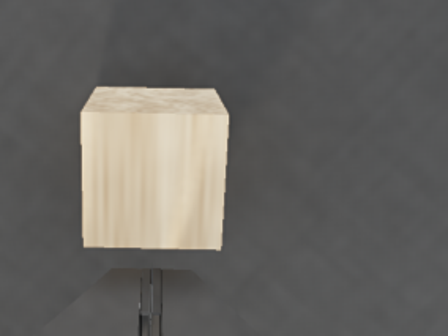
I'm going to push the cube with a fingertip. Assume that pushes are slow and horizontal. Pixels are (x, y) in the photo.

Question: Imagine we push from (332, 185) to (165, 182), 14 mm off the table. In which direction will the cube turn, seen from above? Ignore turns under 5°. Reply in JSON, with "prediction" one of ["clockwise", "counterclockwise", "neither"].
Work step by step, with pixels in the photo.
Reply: In the photo, it goes mostly left.
The center of mass is at (153, 162).
The push's line passes below the center of mass.
Pushing left, below the center of mass, turns it clockwise.
Answer: {"prediction": "clockwise"}
